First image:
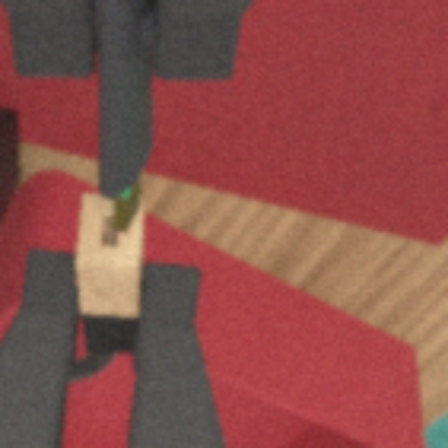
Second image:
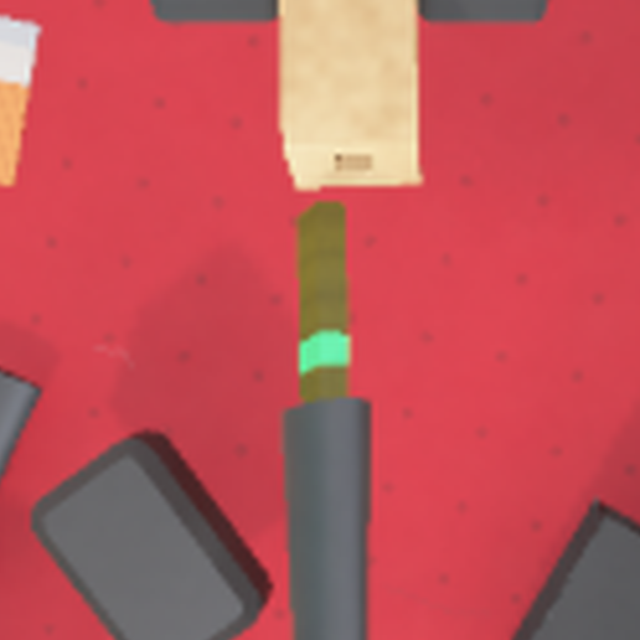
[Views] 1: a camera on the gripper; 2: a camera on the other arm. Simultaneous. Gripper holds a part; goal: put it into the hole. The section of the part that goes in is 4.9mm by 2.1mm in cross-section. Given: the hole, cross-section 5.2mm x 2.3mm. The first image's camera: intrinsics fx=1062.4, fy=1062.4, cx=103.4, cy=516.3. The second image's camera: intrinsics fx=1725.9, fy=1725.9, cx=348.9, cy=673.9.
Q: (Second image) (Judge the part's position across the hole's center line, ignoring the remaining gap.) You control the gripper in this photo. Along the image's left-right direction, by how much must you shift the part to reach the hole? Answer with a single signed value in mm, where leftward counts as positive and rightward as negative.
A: -2.4 mm
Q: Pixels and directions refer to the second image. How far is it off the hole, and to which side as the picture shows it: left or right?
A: 2.4 mm to the left
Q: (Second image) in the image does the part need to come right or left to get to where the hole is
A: right
